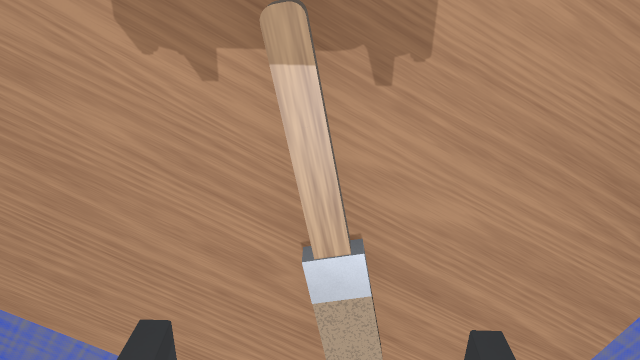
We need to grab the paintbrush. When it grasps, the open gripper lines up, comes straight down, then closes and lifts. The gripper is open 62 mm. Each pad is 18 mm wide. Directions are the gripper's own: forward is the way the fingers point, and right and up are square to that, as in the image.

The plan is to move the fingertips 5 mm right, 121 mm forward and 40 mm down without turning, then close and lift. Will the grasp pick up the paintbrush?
Yes.

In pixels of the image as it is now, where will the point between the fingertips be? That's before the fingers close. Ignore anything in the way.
[333, 221]
